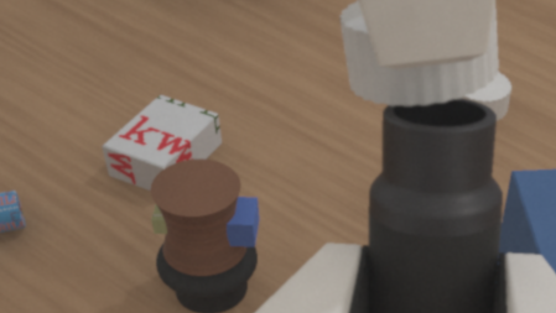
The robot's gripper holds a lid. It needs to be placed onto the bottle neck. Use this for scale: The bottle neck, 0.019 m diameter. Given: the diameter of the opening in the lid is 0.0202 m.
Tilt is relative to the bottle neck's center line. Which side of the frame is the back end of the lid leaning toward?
Left

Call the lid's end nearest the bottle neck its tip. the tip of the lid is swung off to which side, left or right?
right

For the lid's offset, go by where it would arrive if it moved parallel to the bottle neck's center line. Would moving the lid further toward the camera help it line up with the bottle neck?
Yes

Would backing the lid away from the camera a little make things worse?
Yes

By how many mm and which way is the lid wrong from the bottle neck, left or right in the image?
3 mm left

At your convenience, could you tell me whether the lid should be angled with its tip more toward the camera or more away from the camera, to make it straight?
Toward

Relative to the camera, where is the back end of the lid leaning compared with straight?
Toward the camera
